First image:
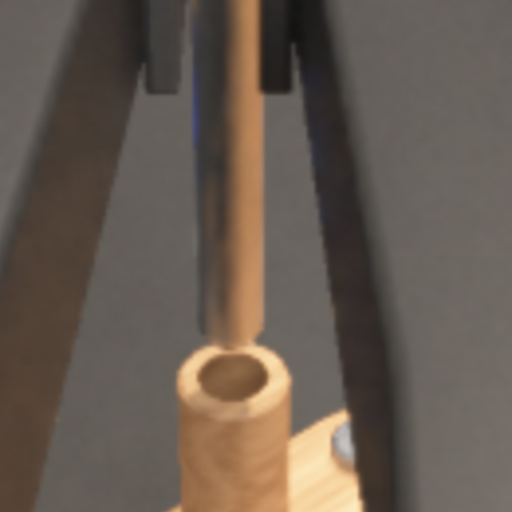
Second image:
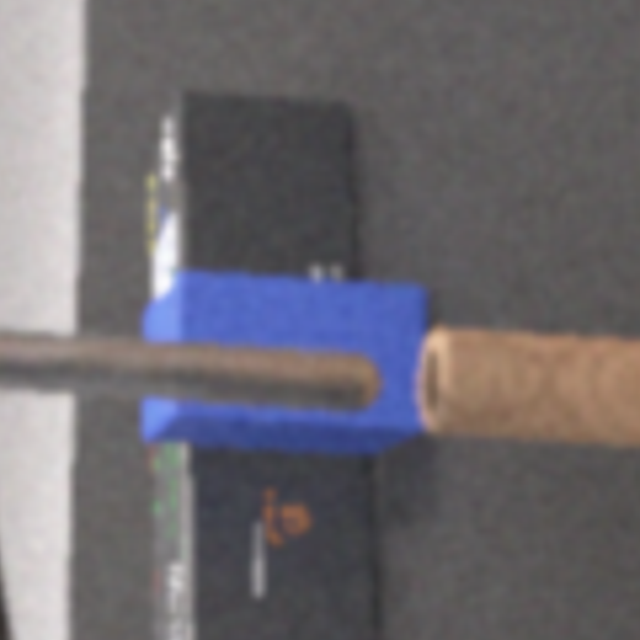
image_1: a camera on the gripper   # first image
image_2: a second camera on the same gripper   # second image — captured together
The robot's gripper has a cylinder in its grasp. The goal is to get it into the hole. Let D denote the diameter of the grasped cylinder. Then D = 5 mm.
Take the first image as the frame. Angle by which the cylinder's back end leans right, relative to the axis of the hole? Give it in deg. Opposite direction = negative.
0
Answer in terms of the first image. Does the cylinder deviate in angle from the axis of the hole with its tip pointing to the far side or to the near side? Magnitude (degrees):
0 deg
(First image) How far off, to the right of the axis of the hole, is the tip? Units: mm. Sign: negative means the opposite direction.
-0.1
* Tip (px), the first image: (230, 341)
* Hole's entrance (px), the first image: (233, 376)
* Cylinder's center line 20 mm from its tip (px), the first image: (228, 128)
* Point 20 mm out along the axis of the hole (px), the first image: (229, 168)
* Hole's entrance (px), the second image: (431, 380)
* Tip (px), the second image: (381, 384)
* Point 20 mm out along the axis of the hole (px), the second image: (188, 366)
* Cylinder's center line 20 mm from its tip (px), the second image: (136, 368)
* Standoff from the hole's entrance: 4.3 mm
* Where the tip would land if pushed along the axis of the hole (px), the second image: (433, 387)
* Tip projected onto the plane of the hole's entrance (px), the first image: (231, 384)
